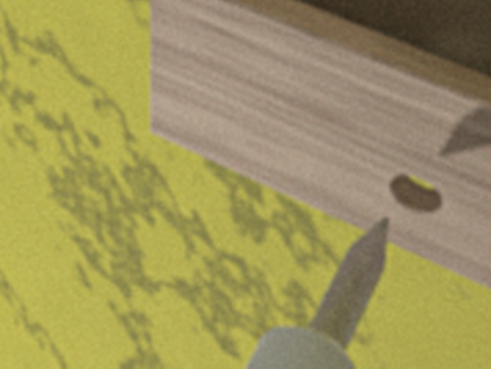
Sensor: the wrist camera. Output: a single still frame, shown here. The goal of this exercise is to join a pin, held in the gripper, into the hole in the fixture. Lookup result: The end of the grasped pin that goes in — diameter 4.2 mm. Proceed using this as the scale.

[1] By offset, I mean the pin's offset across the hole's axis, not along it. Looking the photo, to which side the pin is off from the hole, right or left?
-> Left
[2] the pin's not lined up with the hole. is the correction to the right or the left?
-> to the right
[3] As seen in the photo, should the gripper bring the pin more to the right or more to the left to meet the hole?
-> It should bring it more to the right.
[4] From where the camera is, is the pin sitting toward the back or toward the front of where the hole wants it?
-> front
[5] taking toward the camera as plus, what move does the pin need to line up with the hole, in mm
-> -3.3 mm
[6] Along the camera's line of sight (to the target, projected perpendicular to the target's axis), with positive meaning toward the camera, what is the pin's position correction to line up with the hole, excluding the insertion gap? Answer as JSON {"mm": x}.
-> {"mm": -3.3}
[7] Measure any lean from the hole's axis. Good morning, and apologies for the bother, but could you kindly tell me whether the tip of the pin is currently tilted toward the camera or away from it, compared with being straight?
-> Away
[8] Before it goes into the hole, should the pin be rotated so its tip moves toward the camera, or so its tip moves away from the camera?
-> It should be rotated so its tip moves toward the camera.
